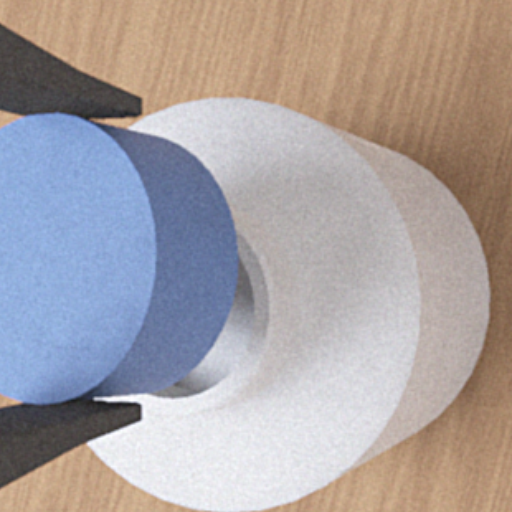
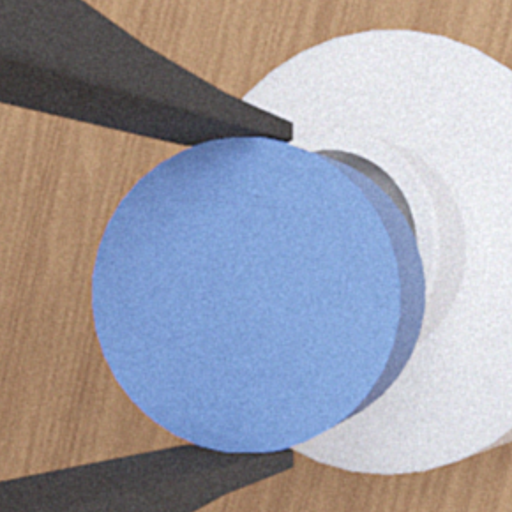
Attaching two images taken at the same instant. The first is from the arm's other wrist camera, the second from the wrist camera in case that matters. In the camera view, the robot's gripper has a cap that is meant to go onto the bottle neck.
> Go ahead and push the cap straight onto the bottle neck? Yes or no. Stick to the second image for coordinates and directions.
No. Tilt the cap's rear end 11 deg to the far side, pivoting on its leading end. Move the cap 6.6 mm toward the top of the picture and 0.7 mm to the far side. Then slide it straight on.

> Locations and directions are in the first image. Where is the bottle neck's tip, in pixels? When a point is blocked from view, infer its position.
[169, 308]

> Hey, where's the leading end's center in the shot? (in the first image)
[129, 264]

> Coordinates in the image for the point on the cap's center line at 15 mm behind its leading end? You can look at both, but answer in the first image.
[55, 259]

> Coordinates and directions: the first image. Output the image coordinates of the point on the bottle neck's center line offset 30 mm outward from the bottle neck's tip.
[64, 315]

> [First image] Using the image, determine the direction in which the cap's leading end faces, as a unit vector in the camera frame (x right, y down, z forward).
[0.47, 0.04, 0.88]

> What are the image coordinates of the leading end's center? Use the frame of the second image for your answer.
[287, 292]

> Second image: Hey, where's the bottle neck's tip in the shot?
[326, 246]

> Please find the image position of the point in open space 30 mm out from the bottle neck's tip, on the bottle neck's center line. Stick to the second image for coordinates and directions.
[214, 234]

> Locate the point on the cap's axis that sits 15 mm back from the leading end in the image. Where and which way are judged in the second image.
[252, 295]

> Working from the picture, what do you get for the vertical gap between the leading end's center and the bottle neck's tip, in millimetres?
12.2 mm

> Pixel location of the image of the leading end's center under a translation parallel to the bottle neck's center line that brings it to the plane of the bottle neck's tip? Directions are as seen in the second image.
[328, 293]

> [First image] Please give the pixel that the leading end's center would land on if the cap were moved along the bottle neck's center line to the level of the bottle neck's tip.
[168, 264]

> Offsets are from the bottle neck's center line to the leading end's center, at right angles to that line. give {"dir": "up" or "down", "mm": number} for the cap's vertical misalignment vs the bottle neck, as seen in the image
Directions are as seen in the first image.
{"dir": "up", "mm": 6.6}

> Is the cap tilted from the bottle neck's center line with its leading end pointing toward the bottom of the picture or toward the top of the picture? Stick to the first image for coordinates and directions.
Down

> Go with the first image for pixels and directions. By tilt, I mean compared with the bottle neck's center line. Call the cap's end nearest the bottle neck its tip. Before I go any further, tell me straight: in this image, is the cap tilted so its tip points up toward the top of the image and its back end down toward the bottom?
No

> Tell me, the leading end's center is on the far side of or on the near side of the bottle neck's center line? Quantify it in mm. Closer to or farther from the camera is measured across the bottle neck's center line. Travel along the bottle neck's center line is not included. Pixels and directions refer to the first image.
Far side, 0.1 mm
